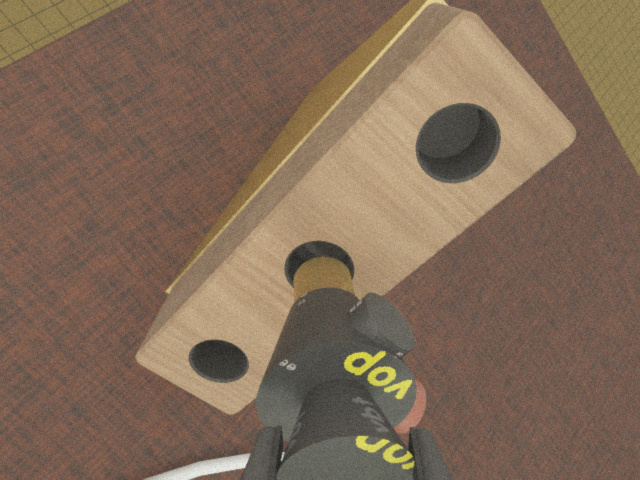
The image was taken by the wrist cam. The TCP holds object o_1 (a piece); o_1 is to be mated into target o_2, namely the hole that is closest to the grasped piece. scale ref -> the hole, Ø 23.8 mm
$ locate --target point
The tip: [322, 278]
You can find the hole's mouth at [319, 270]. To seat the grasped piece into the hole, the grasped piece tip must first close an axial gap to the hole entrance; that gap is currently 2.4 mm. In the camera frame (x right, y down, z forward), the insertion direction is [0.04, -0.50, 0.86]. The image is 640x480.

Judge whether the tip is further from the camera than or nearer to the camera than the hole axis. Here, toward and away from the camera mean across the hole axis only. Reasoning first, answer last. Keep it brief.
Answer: Tip at [322, 278], hole at [319, 270]
Gap along the axis ≈ 2.4 mm
Pushed straight in, it lands at [322, 275]
Its miss has a component of 4.2 px further from the camera
Scale that way ≈ 2.23 px/mm
Offset = 4.2 / 2.23 = 1.9 mm
Answer: Further

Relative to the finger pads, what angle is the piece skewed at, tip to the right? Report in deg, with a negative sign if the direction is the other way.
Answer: -6

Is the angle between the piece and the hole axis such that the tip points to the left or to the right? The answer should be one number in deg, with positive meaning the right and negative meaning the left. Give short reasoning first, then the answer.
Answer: Tip at [322, 278]
50 mm back along its center line: [336, 394]
If it were straight, that would be at [315, 390]
The difference has a component of 21.2 px to the right
At about 3.75 px/mm, that's 21.2 / 3.75 = 5.7 mm
Its back end leans asin(5.7 / 50) = 7° that way, so its tip points to the left
Answer: -7

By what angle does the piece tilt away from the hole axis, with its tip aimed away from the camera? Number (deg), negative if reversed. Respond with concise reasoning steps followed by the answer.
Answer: Tip at [322, 278]
50 mm back along its center line: [336, 394]
If it were straight, that would be at [315, 390]
The difference has a component of 3.0 px further from the camera
At about 2.56 px/mm, that's 3.0 / 2.56 = 1.2 mm
Its back end leans asin(1.2 / 50) = 1° that way, so its tip points nearer to the camera
Answer: -1
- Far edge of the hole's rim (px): [317, 296]
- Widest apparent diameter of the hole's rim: 65 px
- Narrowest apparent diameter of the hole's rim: 53 px
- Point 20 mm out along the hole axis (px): [316, 305]
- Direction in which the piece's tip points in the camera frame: [-0.07, -0.53, 0.85]
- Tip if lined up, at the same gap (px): [319, 274]
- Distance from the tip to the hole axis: 2.3 mm
